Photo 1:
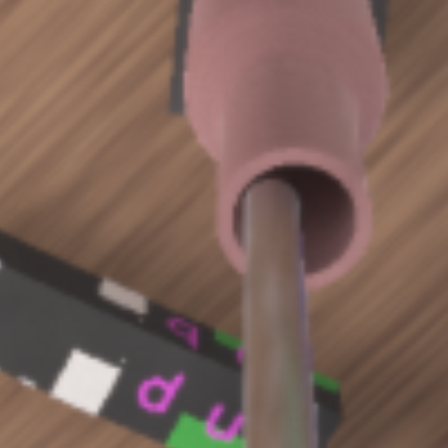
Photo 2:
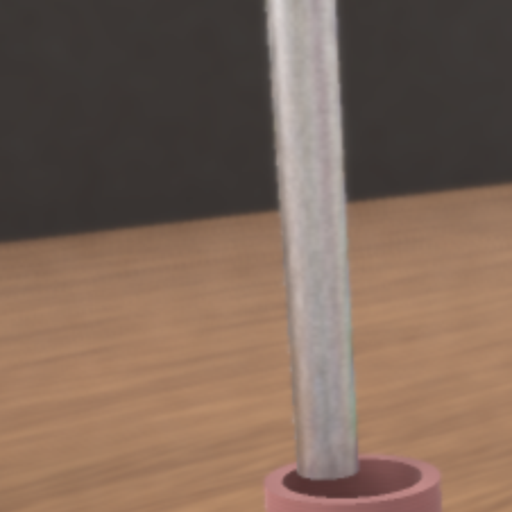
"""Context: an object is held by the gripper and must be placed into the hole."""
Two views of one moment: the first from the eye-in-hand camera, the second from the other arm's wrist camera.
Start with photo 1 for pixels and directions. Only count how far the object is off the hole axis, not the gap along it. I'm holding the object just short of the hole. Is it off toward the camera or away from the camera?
It's off toward the camera.
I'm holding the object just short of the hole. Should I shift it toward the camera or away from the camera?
I should shift it away from the camera.
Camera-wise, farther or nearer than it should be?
Nearer
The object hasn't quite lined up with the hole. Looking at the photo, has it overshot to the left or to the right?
It has overshot to the left.
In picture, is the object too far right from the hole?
No
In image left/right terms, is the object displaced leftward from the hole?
Yes
